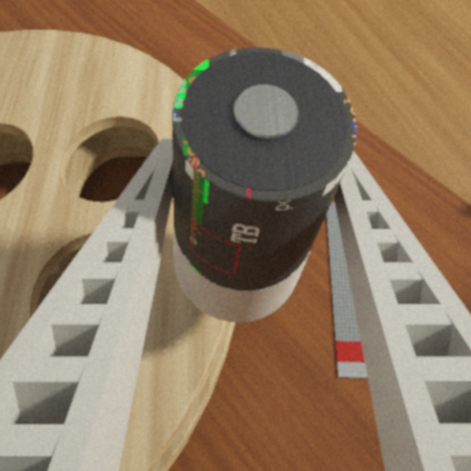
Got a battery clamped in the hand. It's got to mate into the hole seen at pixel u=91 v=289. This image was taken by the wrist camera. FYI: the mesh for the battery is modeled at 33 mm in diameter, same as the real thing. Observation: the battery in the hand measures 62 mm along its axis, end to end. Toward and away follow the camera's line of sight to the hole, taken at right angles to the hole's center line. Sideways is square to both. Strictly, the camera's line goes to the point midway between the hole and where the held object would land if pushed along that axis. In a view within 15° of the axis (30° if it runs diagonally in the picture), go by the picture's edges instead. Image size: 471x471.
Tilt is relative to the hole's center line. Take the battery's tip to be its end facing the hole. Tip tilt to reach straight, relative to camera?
2° toward the camera.

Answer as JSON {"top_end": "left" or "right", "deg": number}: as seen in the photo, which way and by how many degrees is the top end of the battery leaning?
{"top_end": "right", "deg": 5}

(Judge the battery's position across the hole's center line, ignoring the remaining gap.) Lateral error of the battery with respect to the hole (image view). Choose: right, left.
Right

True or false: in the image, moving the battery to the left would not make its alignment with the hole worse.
True
